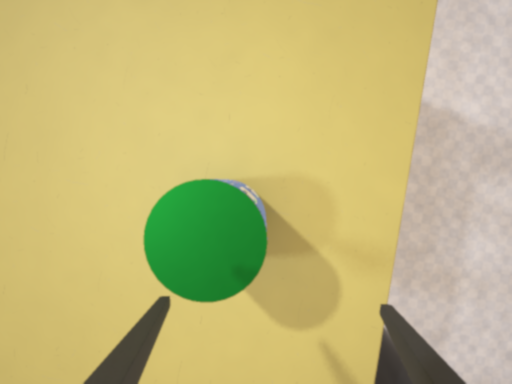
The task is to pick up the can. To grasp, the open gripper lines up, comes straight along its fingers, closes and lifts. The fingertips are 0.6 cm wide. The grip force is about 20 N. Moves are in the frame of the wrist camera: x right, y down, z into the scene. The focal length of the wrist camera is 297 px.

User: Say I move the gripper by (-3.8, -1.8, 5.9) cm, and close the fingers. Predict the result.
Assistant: It's held firmly, and lifts cleanly.

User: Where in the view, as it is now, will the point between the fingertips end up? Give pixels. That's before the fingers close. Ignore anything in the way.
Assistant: (210, 241)
